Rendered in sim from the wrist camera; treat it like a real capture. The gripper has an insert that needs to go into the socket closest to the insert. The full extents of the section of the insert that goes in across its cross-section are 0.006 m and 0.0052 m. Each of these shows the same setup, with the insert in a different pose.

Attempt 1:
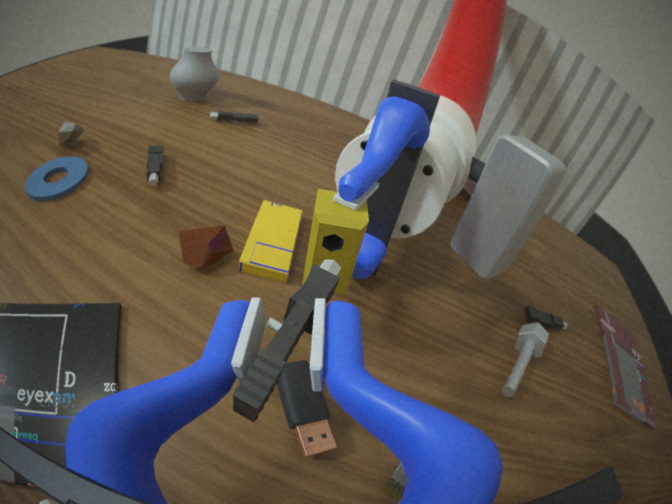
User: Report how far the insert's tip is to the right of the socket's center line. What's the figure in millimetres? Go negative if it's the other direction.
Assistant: 0.1

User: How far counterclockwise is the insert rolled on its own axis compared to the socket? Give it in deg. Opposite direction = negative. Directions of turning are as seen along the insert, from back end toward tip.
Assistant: -6.4

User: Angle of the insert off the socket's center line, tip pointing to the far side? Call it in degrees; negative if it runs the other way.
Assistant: 3.8

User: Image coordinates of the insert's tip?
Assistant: (331, 266)

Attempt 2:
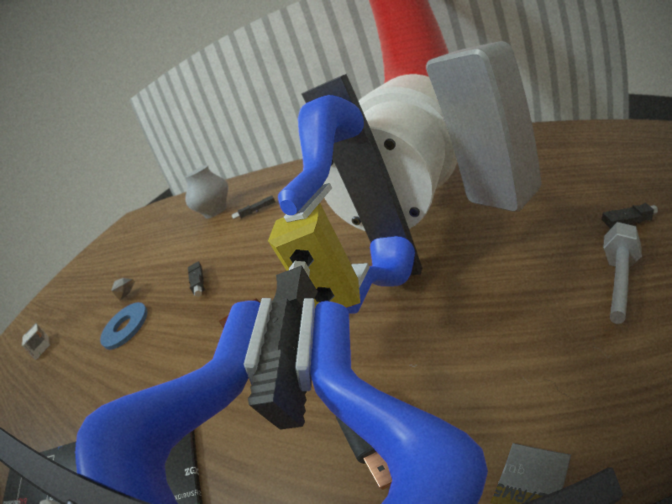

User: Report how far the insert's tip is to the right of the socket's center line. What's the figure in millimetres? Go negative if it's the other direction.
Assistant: -0.1

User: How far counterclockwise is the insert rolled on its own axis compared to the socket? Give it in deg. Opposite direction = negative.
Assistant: 0.0

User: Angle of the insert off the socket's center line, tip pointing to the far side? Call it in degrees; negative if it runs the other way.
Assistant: -0.4

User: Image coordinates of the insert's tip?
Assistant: (299, 268)

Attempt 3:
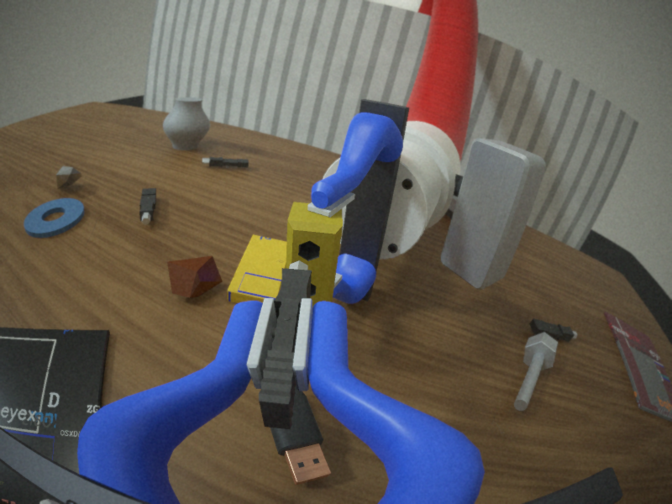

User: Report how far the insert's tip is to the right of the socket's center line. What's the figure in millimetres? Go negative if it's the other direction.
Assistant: -2.1

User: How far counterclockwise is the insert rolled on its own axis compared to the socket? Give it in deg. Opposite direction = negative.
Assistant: 1.5

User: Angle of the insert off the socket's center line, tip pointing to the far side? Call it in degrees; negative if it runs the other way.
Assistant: 0.0

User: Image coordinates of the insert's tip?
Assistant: (299, 268)

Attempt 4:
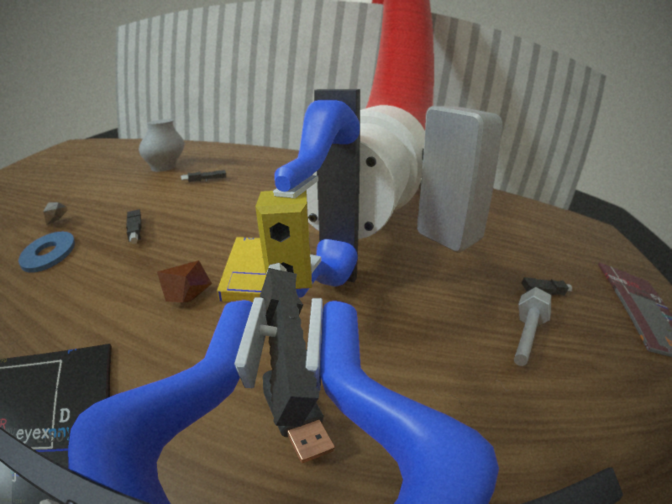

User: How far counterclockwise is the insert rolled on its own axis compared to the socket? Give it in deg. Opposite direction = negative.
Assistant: -23.0

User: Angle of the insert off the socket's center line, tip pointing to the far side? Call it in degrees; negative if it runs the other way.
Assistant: 2.4

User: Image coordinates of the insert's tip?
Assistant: (276, 270)
